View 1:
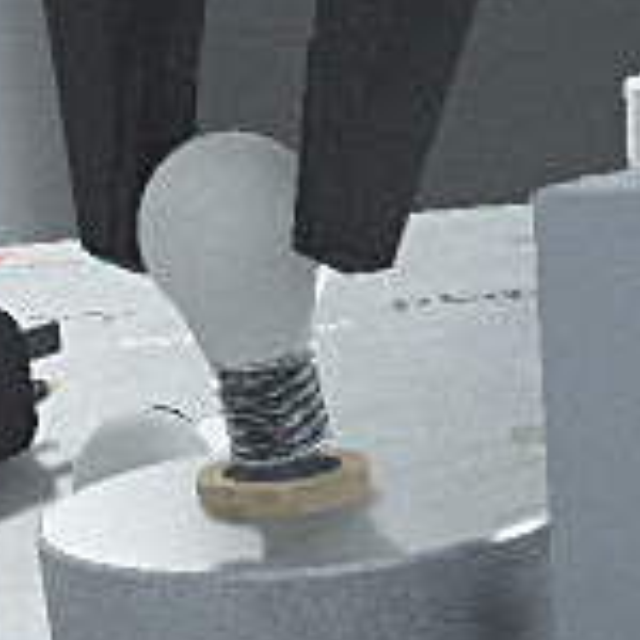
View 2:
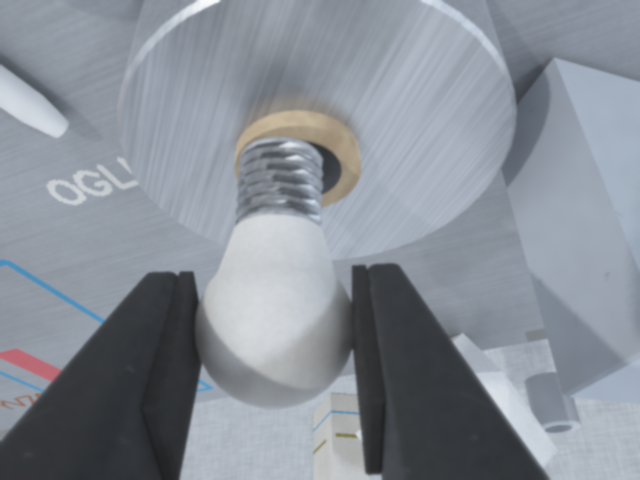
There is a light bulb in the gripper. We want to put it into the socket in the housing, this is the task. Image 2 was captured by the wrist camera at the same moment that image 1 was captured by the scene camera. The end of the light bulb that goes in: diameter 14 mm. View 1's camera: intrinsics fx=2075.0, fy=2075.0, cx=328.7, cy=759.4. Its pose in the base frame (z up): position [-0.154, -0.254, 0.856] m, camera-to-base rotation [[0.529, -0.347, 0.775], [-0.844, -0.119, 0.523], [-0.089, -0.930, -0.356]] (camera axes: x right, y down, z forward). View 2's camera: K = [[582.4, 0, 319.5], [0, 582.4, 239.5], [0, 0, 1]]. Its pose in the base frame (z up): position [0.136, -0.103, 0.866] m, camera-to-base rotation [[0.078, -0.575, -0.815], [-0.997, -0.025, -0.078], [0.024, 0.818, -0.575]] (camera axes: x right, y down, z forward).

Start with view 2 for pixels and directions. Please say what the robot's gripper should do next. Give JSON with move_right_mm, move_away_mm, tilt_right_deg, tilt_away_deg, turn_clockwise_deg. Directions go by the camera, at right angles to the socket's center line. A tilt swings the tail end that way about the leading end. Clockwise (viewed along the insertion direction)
{"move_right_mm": 2.9, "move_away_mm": 4.8, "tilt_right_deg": 1, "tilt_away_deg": -11, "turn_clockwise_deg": 0}
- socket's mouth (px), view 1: (282, 468)
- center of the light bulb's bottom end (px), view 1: (281, 448)
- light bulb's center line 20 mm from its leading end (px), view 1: (248, 299)
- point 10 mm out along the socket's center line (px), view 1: (274, 389)
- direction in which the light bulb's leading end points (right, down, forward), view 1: [0.19, 0.85, 0.49]
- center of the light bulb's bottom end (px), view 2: (281, 158)
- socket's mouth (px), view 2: (298, 172)
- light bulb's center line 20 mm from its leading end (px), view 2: (277, 270)
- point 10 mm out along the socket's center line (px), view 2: (298, 217)
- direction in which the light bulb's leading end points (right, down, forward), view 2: [0.00, -0.91, 0.41]
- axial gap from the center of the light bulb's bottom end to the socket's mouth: 1 mm
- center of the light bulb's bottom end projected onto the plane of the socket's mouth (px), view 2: (281, 152)
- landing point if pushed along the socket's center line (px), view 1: (282, 458)

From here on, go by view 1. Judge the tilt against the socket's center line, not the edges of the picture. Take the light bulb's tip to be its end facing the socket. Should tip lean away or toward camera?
toward

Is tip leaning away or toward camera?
away
